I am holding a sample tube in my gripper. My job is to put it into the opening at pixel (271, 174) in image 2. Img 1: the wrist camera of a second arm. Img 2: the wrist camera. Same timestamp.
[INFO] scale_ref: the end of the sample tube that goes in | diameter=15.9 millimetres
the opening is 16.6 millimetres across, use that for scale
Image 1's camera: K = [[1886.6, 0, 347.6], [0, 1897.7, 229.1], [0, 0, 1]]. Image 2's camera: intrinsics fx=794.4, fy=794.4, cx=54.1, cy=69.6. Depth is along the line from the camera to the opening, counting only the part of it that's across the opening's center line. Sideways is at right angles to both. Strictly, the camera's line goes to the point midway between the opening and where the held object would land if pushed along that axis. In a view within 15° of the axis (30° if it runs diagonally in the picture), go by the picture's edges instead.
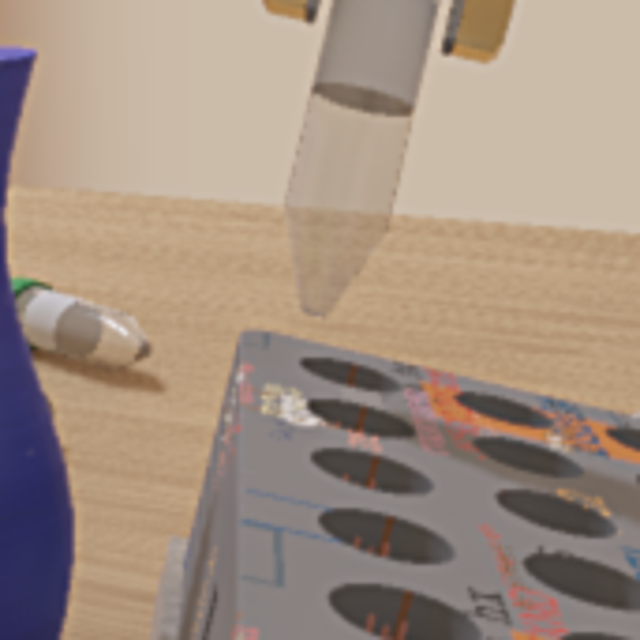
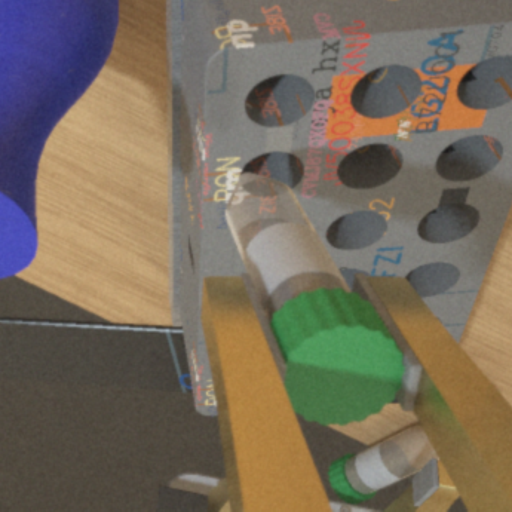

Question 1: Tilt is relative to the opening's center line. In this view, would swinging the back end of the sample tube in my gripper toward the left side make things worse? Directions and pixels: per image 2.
No

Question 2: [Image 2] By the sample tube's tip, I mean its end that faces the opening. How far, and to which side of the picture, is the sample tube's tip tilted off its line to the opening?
5.3° to the left

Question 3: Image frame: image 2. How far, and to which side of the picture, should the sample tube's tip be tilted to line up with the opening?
5.3° to the right

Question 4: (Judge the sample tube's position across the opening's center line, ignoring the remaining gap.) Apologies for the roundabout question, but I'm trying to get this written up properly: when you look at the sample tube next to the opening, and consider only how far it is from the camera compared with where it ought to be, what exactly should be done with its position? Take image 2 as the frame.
Move it farther from the camera

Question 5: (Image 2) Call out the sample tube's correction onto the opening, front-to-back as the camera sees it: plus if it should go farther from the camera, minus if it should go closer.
+12.7 mm

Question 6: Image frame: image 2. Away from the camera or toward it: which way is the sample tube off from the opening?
toward

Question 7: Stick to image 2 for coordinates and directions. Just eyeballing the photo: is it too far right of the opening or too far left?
It's too far left.

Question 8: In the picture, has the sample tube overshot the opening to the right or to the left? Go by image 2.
It has overshot to the left.

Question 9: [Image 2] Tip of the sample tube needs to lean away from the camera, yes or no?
No

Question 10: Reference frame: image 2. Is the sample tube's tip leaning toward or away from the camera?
It's leaning away from the camera.

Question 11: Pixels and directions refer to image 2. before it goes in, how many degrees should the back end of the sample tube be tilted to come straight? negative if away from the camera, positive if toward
-17.5°
